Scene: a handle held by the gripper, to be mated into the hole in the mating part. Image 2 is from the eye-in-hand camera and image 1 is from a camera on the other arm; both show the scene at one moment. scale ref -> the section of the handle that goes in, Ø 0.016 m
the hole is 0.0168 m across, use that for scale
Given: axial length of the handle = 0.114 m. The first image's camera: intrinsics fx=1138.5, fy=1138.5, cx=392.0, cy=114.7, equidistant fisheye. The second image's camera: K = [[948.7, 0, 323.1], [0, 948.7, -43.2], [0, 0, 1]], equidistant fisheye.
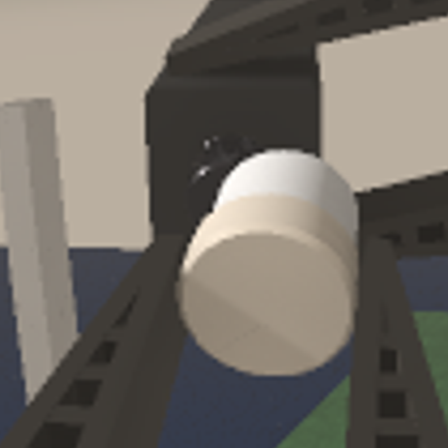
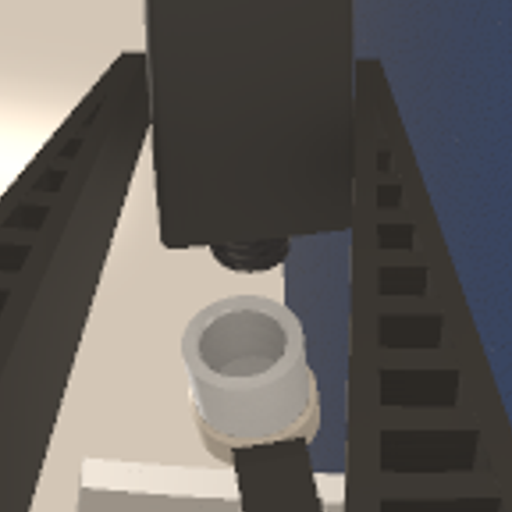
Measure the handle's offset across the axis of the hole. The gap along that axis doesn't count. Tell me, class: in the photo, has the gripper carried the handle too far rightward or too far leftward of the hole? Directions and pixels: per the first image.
It has carried it too far leftward.

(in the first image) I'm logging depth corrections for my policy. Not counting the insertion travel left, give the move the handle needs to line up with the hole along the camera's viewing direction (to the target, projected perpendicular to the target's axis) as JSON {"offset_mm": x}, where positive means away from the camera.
{"offset_mm": -8.2}

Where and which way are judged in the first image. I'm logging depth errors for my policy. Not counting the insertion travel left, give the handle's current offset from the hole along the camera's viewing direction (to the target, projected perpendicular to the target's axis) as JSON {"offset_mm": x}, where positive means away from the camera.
{"offset_mm": 8.2}

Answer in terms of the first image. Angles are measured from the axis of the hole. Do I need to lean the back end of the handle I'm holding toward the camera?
Yes.

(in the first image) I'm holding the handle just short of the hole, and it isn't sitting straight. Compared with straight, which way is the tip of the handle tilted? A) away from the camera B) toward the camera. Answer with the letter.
B

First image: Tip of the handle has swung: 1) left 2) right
2

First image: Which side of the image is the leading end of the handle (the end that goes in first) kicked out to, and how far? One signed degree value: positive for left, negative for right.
-3.2°
